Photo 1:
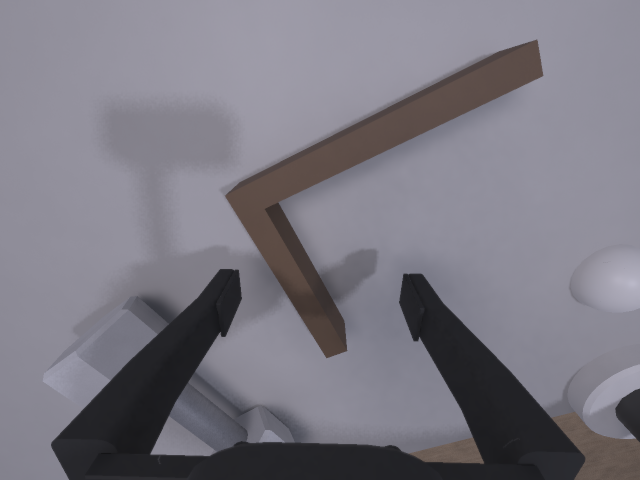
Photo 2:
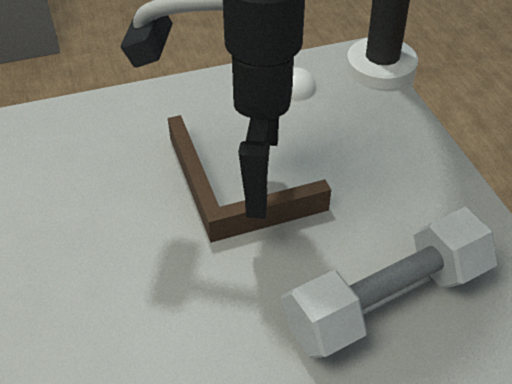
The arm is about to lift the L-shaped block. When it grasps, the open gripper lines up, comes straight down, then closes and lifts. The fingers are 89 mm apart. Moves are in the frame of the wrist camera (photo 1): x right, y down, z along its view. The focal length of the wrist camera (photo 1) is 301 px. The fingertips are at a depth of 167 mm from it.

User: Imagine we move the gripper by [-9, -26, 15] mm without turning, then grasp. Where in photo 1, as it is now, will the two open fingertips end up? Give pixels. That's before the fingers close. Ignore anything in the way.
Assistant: [232, 238] and [378, 241]

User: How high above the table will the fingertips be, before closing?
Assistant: 23 mm

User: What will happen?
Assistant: It's held firmly, and lifts cleanly.
